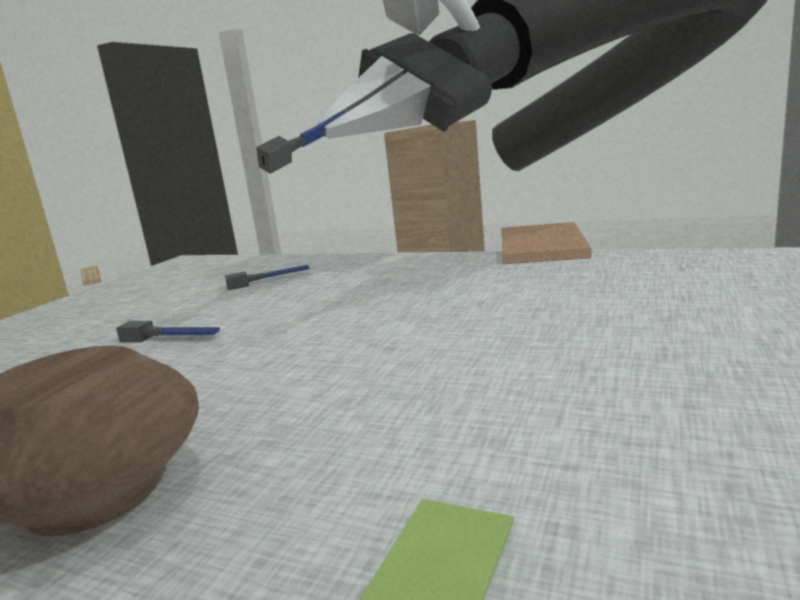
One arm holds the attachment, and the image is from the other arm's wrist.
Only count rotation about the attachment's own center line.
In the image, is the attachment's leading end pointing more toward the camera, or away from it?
toward
